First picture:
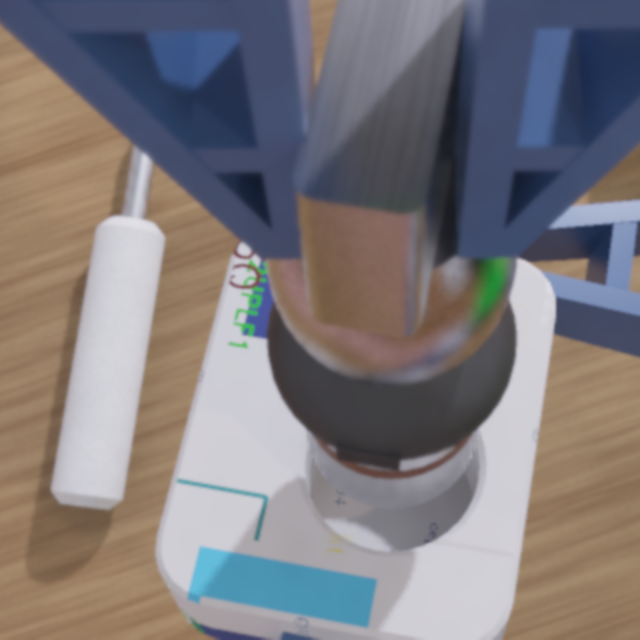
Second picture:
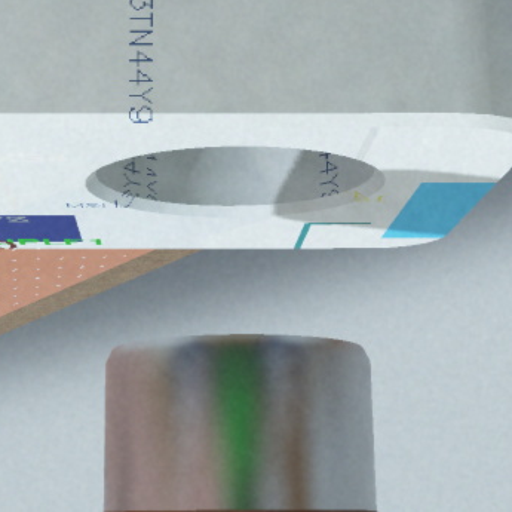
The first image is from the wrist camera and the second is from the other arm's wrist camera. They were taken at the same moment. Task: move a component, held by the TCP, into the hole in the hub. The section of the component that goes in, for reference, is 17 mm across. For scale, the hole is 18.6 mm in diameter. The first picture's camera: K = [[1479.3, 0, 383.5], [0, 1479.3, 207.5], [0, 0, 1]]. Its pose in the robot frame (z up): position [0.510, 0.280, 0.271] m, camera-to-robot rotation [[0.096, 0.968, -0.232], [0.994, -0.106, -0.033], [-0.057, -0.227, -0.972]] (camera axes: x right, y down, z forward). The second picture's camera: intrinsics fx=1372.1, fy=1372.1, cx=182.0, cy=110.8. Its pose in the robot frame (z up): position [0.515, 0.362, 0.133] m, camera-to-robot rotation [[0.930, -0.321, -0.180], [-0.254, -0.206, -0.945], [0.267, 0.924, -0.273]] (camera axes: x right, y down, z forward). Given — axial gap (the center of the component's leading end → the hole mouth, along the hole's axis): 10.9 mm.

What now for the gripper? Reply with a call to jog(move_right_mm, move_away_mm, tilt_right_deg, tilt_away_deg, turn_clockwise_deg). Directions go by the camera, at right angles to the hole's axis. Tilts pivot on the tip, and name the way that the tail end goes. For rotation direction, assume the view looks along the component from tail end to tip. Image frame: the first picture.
jog(0.0, 0.0, 0, 0, 0)
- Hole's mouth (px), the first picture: (392, 462)
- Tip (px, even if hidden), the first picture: (392, 427)
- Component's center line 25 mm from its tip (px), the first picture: (391, 325)
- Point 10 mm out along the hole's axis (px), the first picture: (392, 430)
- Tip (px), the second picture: (237, 350)
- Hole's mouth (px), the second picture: (234, 185)
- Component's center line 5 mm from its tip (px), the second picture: (238, 430)
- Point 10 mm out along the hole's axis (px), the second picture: (236, 336)
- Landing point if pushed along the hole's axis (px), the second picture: (234, 185)
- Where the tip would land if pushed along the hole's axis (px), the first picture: (392, 462)
